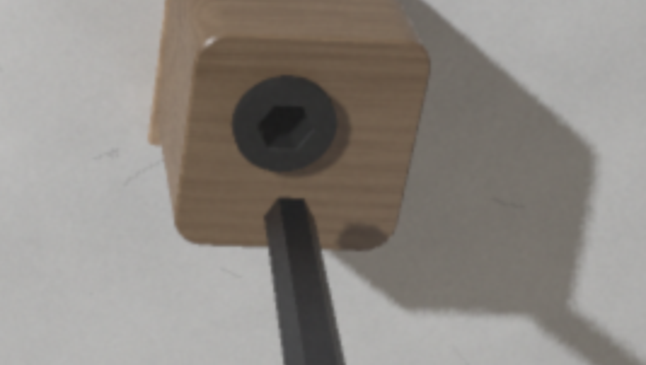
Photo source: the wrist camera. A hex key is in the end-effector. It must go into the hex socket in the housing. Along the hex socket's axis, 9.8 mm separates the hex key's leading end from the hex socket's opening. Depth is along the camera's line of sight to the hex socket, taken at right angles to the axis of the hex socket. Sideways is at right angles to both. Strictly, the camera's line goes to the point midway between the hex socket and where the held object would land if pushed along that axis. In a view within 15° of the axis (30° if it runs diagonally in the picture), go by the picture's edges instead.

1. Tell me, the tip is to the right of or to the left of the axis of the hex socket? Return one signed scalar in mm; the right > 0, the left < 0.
-3.3
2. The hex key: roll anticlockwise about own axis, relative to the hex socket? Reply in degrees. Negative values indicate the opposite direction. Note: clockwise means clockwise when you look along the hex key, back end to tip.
2
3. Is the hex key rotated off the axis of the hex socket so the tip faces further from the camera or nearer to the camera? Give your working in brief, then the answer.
Tip at x=289, y=216
30 mm back along its center line: x=305, y=308
If it were straight, that would be at x=324, y=337
The difference has a component of 30.7 px nearer to the camera
At about 5.94 px/mm, that's 30.7 / 5.94 = 5.2 mm
Its back end leans asin(5.2 / 30) = 10° that way, so its tip points further from the camera
Answer: Further
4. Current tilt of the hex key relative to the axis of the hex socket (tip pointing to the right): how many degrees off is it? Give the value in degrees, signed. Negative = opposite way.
3
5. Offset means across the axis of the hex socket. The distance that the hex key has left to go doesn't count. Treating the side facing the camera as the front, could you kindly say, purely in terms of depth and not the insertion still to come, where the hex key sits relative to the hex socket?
Behind it
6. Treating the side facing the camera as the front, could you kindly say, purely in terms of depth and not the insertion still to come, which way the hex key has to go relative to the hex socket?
Toward the front
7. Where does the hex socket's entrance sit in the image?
x=285, y=128
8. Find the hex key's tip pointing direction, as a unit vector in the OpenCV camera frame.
[0.13, -0.39, 0.91]
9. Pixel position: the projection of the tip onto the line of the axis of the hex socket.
x=295, y=160
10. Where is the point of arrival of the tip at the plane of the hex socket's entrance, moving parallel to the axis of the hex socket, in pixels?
x=279, y=182
